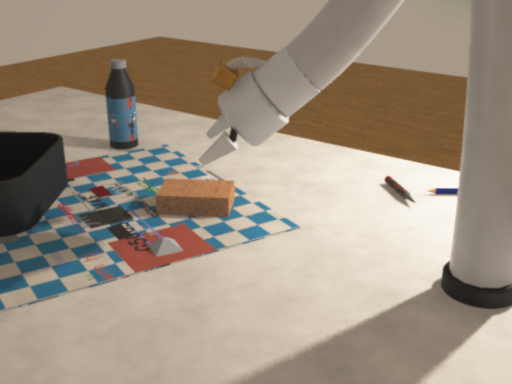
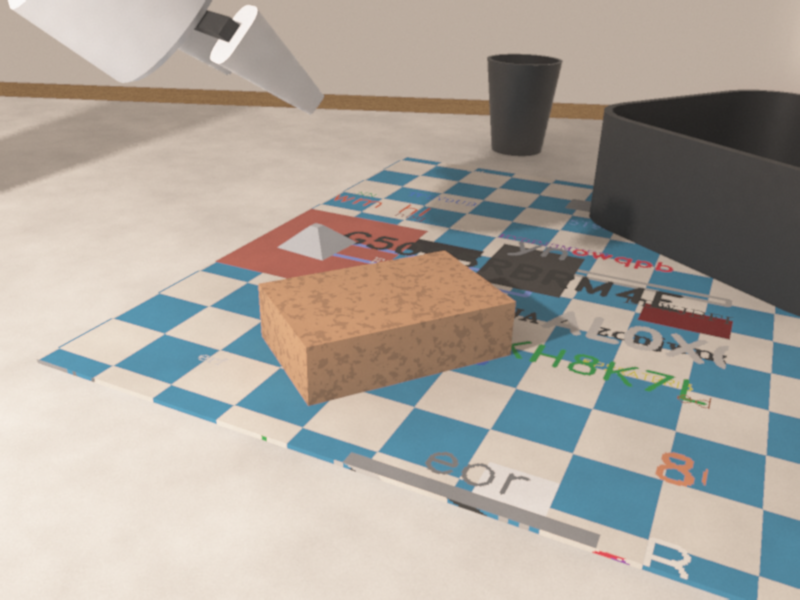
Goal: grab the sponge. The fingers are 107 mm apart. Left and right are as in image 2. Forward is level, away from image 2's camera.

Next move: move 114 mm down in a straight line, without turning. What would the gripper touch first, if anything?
The sponge
